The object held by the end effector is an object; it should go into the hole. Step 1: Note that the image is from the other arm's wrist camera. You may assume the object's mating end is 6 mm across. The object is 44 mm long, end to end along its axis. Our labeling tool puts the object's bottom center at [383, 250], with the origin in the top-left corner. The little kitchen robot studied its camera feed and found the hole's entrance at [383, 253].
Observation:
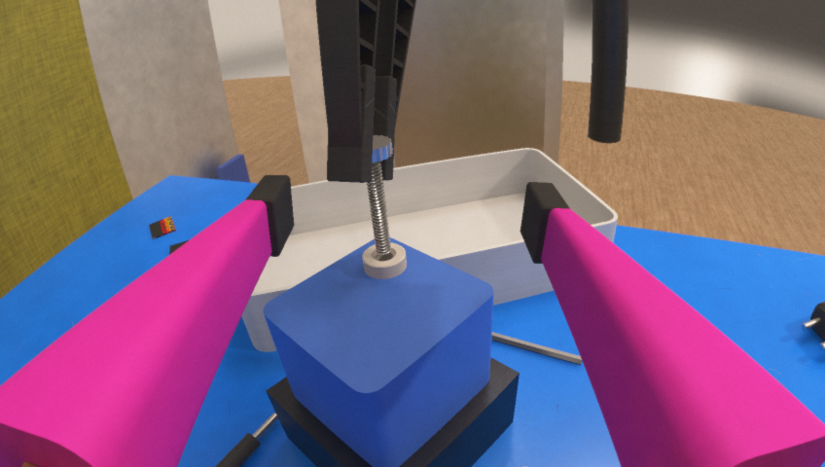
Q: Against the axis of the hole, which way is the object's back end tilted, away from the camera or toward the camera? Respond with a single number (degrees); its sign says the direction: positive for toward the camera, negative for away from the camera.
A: 0
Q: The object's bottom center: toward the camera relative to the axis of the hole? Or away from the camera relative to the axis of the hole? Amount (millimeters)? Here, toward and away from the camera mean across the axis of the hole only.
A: Away, 0.3 mm
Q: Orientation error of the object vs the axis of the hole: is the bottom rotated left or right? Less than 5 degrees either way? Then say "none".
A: none
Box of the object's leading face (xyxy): [376, 246, 391, 255]
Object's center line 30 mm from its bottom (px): [374, 179]
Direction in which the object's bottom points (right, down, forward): [0.07, 0.85, 0.53]
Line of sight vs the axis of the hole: 56 degrees
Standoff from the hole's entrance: 1.1 mm
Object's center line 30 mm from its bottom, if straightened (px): [374, 179]
